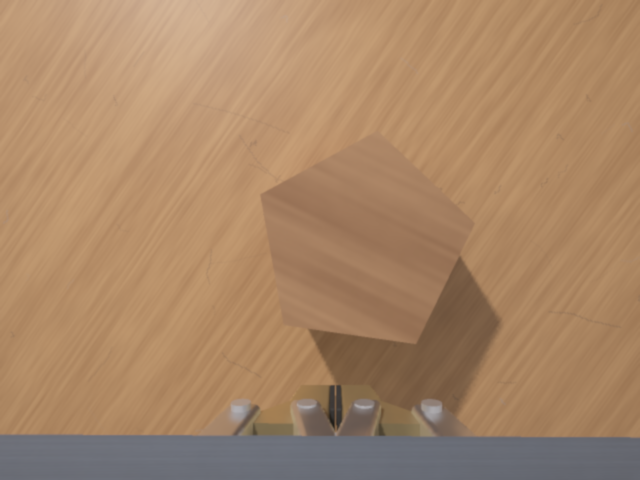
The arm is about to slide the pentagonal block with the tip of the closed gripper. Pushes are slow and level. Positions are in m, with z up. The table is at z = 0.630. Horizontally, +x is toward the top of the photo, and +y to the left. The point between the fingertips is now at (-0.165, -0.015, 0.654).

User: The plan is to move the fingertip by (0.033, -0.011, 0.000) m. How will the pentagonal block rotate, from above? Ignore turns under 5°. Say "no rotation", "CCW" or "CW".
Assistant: CCW

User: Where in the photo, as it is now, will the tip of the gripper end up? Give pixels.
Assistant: (375, 304)

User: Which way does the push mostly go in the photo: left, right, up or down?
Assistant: up

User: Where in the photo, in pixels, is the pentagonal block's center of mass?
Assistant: (358, 242)

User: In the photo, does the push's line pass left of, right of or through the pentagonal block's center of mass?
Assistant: Right of it

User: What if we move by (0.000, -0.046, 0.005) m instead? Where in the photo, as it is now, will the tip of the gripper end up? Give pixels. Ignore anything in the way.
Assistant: (511, 433)

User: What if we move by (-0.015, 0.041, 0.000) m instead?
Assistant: (189, 478)
